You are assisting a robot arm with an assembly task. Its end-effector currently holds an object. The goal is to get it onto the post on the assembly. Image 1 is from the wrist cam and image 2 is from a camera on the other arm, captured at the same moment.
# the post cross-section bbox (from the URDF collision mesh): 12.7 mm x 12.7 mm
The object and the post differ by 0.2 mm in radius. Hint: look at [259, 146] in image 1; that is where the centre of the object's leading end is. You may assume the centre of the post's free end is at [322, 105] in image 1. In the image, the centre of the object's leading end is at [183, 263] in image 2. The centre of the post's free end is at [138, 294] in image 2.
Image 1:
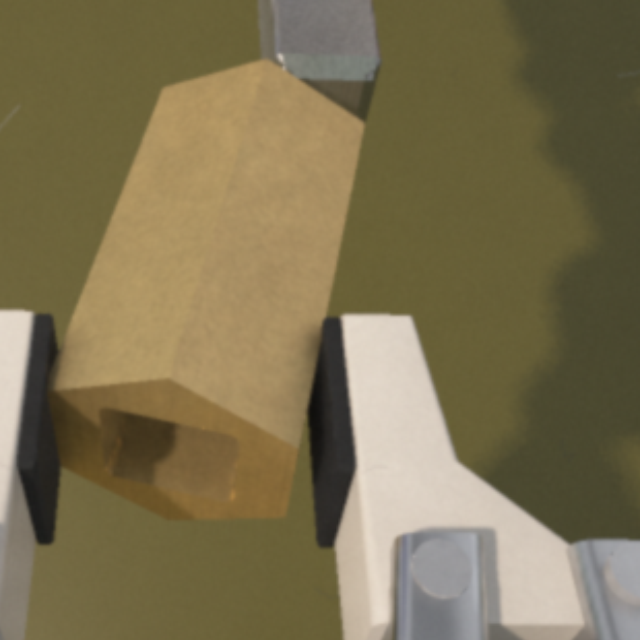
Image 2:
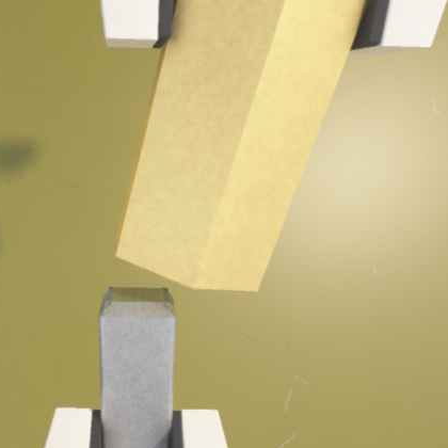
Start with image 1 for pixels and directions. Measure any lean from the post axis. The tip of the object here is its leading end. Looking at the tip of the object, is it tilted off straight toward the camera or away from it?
Away
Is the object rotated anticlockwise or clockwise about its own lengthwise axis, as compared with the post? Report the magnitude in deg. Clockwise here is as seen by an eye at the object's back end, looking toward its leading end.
anticlockwise, 2.0 degrees
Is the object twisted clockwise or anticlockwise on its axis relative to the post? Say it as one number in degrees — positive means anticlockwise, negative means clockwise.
+2.0
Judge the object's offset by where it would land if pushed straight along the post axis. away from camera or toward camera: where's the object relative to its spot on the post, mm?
away from camera, 1 mm
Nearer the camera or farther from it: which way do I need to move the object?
Nearer the camera.
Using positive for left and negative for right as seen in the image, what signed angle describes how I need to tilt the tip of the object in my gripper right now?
13.2°
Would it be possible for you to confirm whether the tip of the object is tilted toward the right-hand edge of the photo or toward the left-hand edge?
It is tilted toward the right-hand edge.
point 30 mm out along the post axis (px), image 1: [343, 313]
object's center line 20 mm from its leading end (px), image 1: [222, 272]
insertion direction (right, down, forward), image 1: [0.00, -0.81, 0.58]
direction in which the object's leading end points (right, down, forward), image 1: [0.24, -0.75, 0.61]
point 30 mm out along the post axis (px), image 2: [140, 94]
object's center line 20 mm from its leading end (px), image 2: [221, 139]
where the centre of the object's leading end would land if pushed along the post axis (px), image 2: [181, 291]
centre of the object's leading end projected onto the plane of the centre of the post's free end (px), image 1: [257, 117]
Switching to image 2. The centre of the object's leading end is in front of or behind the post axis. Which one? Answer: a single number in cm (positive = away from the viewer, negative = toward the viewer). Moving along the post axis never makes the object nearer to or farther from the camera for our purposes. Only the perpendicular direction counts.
+0.3
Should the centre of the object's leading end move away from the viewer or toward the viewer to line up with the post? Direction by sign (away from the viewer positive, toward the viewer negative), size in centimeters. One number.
-0.3
